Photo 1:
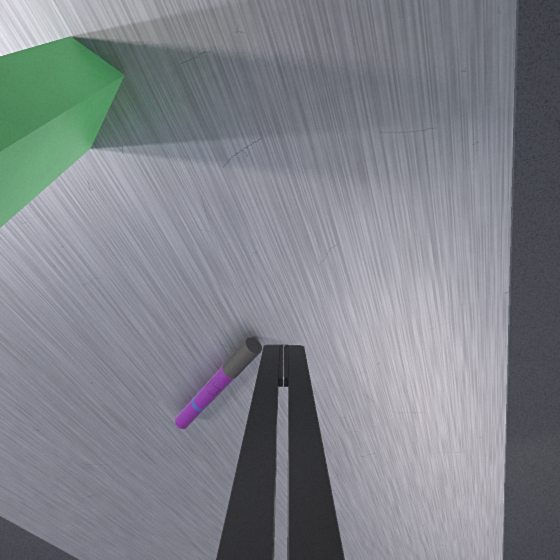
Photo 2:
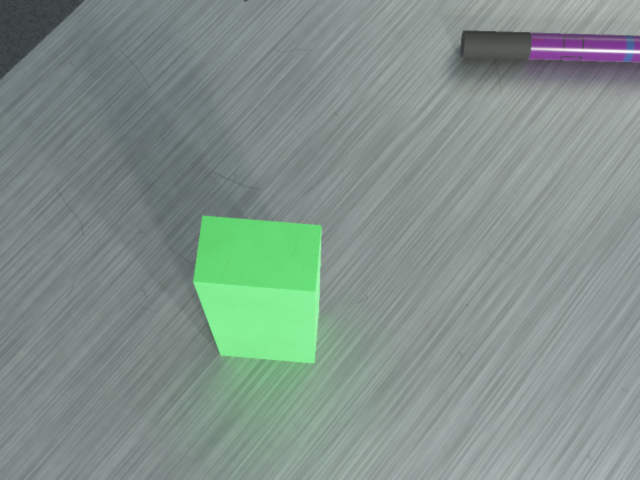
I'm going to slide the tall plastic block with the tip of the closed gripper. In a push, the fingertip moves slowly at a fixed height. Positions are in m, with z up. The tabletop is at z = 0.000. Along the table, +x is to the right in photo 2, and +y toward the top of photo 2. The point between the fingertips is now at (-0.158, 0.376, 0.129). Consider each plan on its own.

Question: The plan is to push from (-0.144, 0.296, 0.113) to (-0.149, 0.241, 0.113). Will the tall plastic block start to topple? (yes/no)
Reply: yes

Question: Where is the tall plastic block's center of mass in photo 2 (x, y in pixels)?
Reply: (265, 298)

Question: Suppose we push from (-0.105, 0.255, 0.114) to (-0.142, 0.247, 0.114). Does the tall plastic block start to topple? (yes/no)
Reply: yes

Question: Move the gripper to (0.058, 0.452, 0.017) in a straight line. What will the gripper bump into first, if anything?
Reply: Nothing

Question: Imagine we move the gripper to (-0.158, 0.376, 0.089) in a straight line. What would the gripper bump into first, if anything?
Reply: Nothing
